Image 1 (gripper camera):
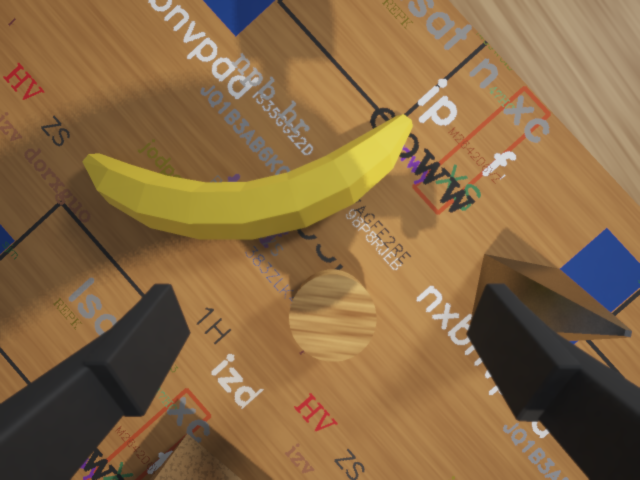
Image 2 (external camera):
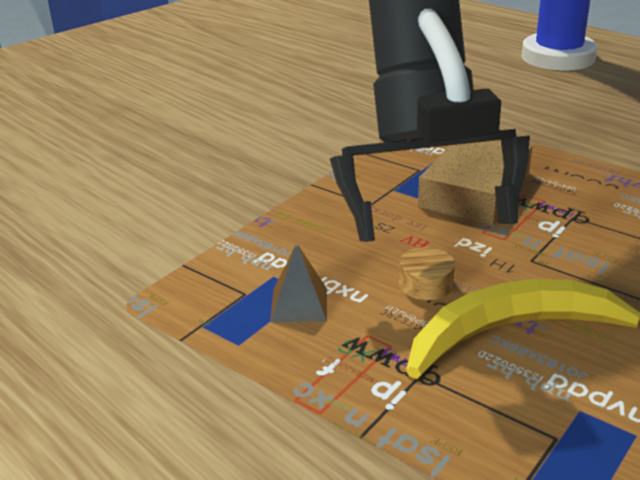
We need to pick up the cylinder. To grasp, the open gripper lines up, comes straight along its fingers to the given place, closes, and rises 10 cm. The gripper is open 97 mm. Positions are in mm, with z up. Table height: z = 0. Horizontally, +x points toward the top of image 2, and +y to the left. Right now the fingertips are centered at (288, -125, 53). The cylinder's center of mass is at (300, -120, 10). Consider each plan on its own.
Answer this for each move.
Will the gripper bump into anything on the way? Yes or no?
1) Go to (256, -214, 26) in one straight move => Yes
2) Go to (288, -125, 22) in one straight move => No
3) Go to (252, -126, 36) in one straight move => No
